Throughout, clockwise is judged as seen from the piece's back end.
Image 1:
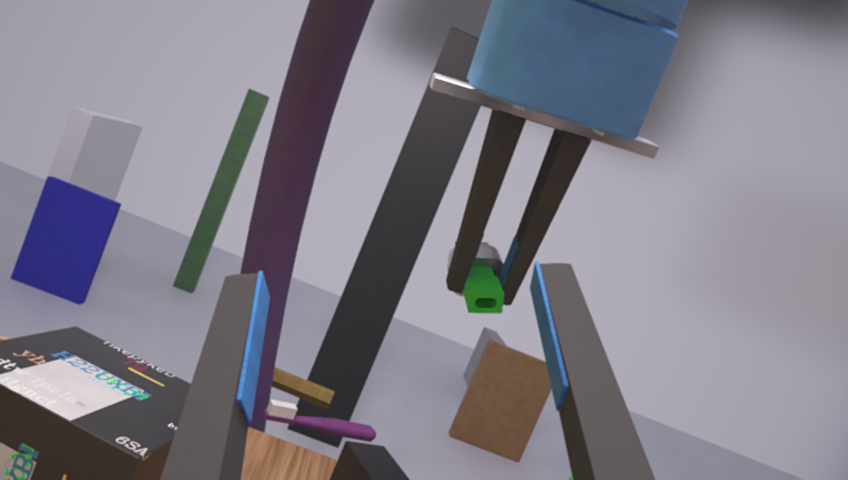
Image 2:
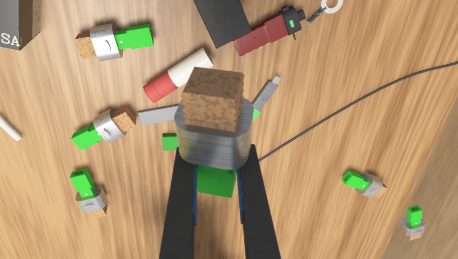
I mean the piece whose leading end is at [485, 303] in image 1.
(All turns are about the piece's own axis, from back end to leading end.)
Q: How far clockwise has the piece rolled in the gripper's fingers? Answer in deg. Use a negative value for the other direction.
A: 15
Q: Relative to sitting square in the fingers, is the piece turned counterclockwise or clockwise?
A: Clockwise
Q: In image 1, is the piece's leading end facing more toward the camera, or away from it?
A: Toward
